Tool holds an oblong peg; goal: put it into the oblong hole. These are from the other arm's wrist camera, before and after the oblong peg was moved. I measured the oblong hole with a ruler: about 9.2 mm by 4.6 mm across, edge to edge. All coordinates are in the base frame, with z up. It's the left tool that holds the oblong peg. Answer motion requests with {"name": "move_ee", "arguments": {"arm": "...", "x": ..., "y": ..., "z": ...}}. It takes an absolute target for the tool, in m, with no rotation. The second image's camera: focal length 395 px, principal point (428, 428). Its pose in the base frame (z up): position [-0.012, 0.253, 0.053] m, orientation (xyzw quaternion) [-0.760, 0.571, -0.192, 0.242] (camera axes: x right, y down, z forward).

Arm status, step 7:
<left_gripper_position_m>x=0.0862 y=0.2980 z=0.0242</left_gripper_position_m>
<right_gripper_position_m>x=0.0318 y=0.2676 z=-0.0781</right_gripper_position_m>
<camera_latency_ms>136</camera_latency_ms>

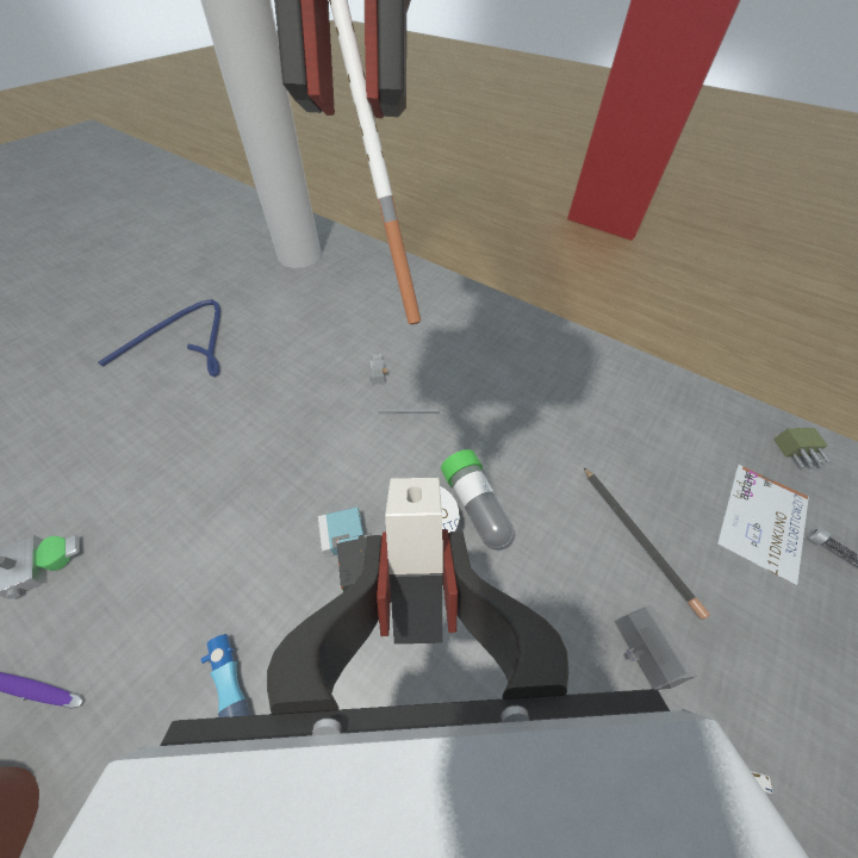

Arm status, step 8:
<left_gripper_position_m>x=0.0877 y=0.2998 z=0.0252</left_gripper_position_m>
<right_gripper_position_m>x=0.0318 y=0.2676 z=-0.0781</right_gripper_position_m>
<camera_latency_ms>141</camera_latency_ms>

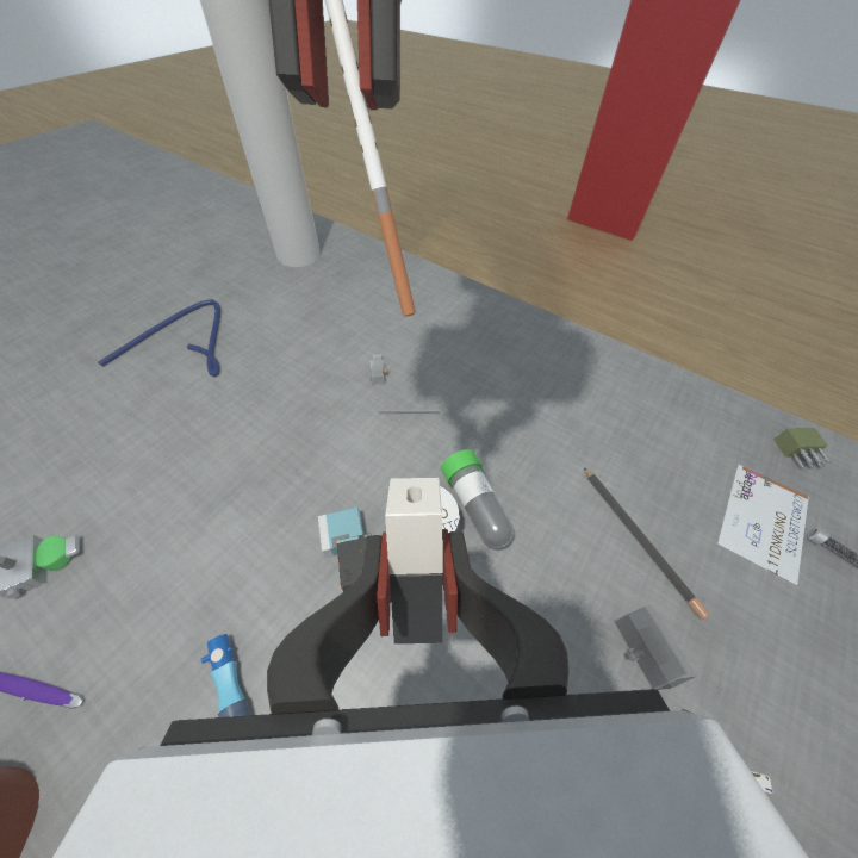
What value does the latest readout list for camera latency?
141 ms

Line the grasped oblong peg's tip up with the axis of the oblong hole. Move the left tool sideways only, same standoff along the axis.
{"name": "move_ee", "arguments": {"arm": "left", "x": 0.0859, "y": 0.2995, "z": 0.0263}}

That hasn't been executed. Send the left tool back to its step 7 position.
{"name": "move_ee", "arguments": {"arm": "left", "x": 0.0862, "y": 0.2980, "z": 0.0242}}
